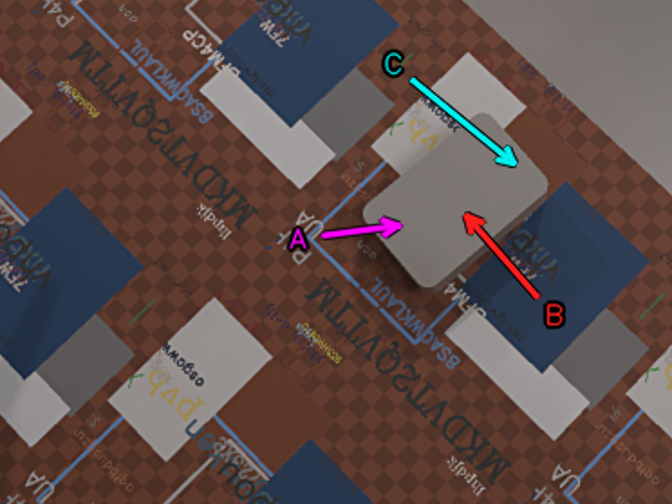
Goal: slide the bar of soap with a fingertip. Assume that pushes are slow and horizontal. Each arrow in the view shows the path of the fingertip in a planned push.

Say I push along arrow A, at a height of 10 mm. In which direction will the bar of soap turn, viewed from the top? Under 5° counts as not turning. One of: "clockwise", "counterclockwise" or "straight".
straight
